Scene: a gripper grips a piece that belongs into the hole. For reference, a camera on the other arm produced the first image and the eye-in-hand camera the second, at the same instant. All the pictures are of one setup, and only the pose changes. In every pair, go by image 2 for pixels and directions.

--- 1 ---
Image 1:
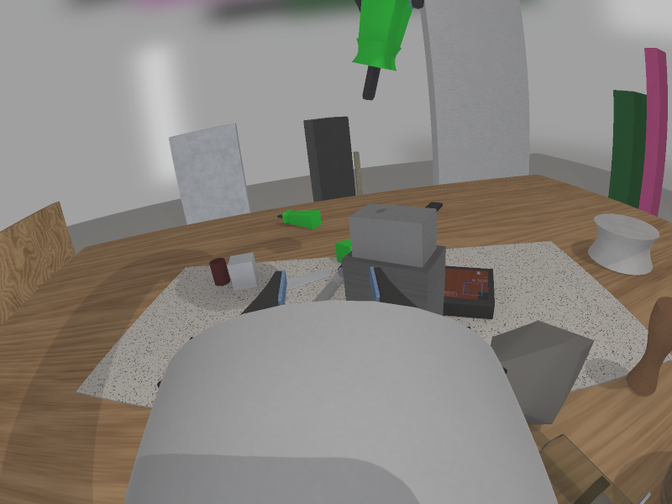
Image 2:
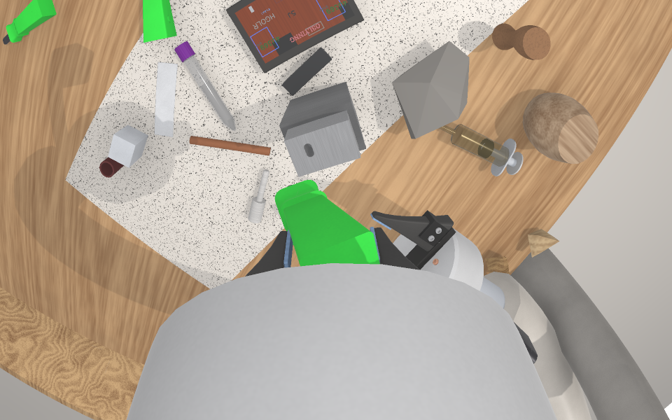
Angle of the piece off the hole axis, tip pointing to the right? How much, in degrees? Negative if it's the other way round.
-16.3

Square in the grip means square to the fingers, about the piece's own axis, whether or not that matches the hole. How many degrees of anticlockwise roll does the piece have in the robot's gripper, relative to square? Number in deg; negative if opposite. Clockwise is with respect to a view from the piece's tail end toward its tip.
12.5

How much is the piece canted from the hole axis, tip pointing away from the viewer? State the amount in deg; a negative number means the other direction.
9.2

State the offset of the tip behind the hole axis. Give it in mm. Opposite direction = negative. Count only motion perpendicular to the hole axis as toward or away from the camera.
-1

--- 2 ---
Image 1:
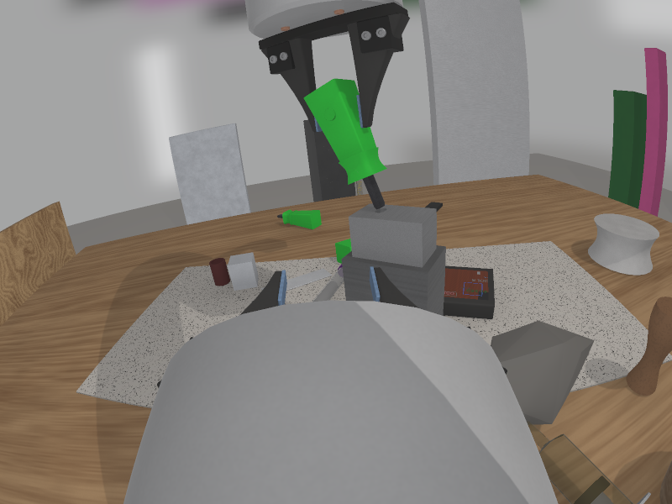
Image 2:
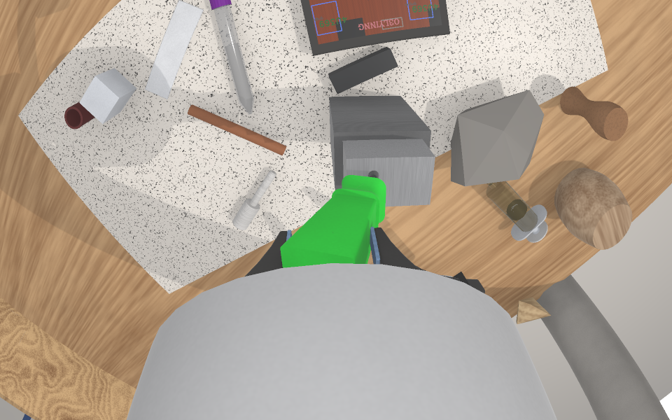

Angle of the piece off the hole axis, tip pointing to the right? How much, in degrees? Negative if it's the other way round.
19.6

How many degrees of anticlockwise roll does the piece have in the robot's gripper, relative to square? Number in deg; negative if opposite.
-0.2

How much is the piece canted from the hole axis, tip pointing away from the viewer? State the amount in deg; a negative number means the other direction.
7.3

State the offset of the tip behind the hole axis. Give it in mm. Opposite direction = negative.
0

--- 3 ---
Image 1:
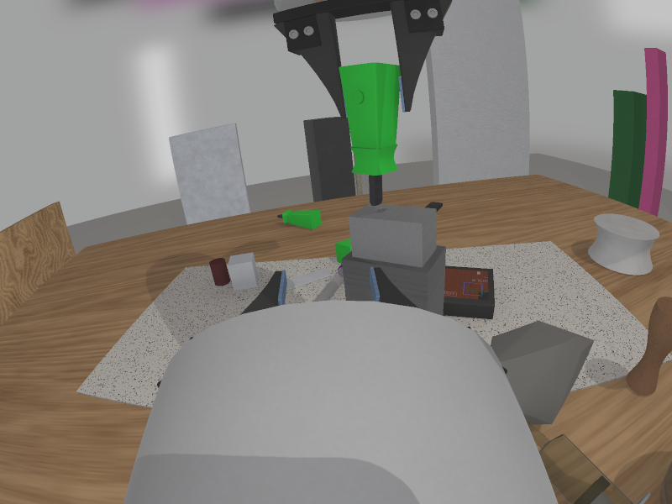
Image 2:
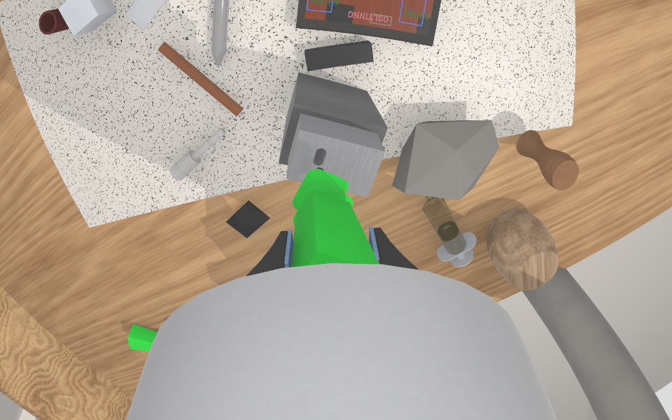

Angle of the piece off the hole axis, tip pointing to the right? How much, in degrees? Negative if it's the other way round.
-2.6

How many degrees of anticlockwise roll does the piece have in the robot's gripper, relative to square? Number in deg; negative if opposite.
-29.2

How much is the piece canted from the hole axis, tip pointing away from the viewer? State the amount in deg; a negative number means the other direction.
-1.1

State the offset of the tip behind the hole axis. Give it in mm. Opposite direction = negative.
6
